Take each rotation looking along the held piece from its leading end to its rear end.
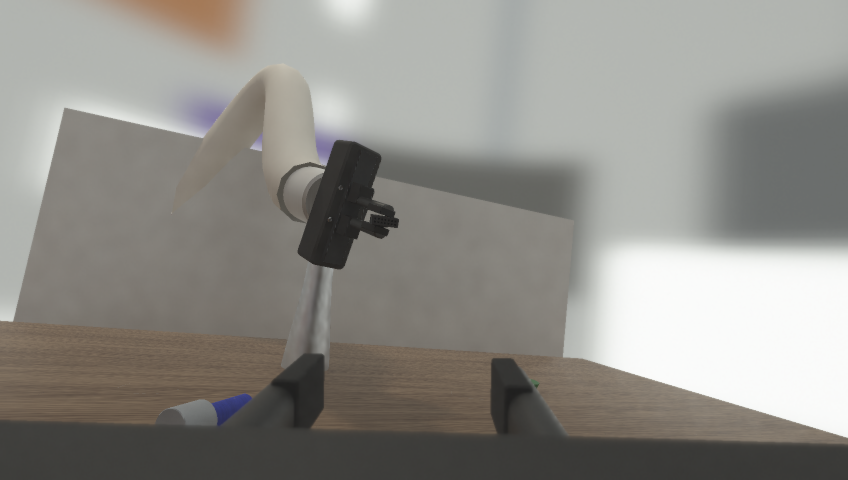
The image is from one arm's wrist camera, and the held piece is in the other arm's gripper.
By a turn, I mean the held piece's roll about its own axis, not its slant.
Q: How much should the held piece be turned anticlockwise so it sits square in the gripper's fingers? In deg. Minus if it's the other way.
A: -11
